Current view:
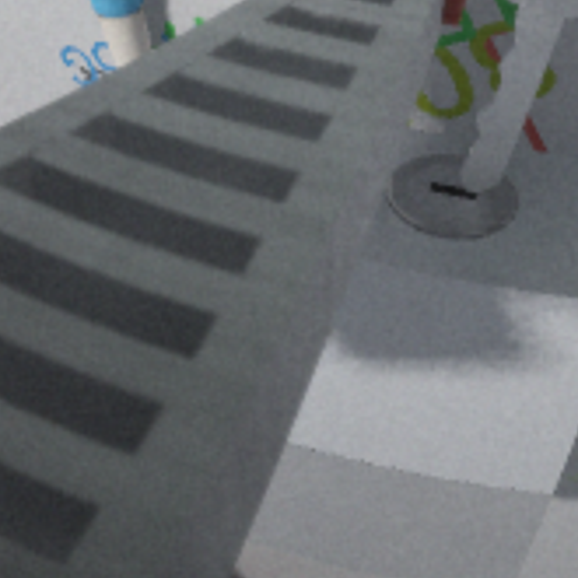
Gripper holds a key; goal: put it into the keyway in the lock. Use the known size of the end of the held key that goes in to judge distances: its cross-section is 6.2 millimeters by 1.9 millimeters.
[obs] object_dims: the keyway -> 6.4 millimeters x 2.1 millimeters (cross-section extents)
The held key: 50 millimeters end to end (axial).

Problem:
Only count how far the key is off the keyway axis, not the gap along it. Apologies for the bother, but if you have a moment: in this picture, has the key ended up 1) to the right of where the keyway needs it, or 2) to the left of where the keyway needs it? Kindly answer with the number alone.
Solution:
1
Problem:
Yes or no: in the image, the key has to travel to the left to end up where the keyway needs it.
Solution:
Yes
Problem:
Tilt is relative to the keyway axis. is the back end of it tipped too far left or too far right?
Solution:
right
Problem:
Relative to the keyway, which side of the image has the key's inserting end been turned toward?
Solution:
Left
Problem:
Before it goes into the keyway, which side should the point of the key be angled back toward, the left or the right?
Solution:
It should be angled back toward the right.
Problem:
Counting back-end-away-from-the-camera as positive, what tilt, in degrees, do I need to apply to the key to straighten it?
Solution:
-4 degrees
